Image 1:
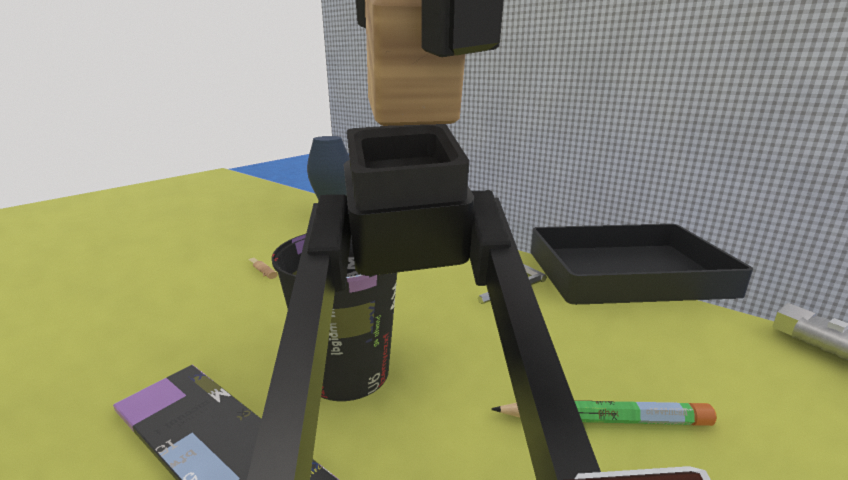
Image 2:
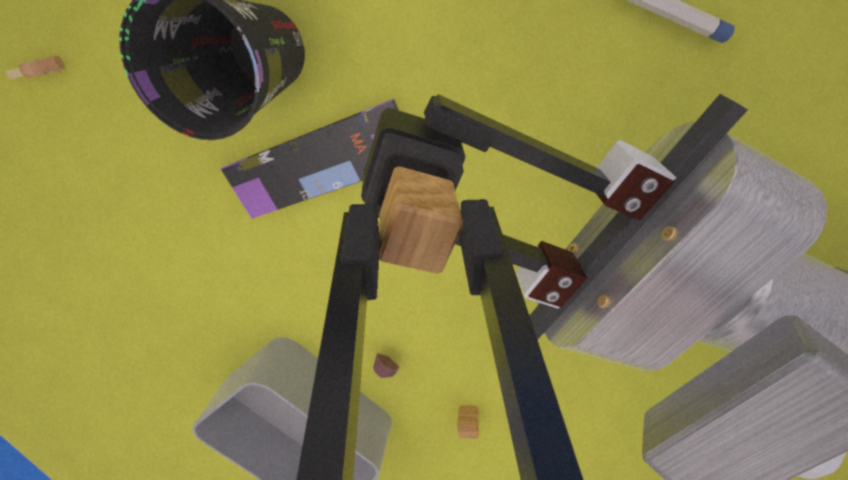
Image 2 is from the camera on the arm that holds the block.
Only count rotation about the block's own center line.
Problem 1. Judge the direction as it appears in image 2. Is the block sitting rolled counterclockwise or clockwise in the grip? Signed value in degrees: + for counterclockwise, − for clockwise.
-19

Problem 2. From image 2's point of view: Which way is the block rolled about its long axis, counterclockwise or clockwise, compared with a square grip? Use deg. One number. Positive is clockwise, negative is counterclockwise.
19

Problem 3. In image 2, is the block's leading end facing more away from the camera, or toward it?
Away
